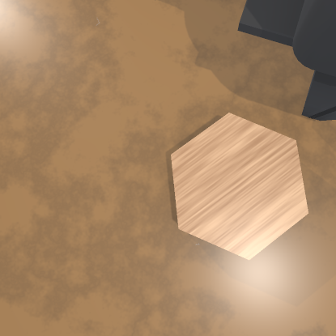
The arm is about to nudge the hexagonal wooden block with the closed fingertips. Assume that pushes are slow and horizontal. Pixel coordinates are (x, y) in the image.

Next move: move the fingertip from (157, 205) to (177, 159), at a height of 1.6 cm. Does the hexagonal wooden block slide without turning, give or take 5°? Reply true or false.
false
